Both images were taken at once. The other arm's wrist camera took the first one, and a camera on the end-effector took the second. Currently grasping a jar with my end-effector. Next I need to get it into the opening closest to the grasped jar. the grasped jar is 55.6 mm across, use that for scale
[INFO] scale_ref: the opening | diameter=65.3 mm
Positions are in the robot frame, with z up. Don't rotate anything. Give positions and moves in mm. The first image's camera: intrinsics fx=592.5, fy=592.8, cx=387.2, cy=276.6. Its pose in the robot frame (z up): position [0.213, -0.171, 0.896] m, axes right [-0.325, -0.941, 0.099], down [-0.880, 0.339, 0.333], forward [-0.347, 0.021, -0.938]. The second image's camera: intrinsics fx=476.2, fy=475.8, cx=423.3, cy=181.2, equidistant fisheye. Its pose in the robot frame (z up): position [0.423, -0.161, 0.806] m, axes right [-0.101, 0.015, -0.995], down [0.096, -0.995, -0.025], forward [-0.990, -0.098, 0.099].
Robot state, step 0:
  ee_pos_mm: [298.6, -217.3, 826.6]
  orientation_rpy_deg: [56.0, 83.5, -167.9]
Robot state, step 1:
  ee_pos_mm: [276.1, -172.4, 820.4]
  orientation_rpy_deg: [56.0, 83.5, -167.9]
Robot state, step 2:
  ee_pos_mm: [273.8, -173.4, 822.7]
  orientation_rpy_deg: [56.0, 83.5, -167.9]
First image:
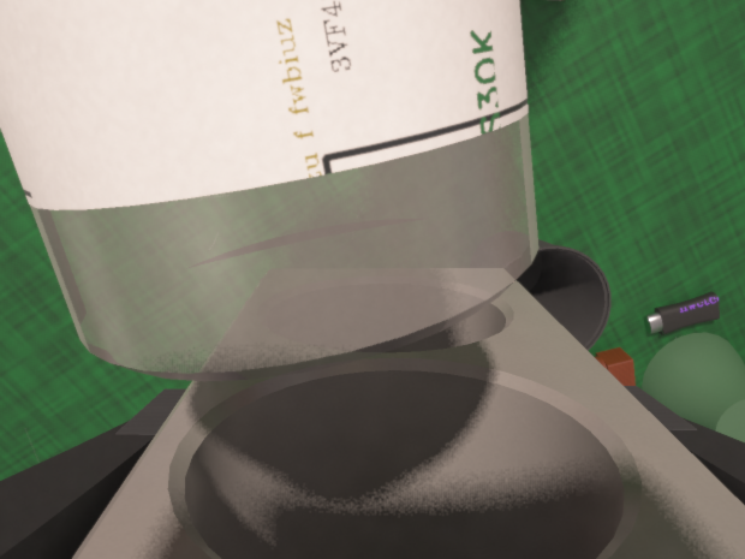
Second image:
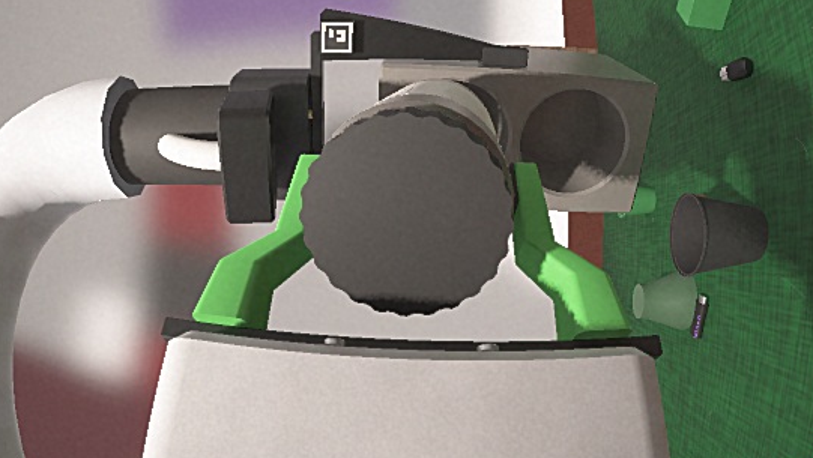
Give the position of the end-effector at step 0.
[298.6, -217.3, 826.6]

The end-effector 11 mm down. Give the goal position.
[273.8, -173.4, 811.7]
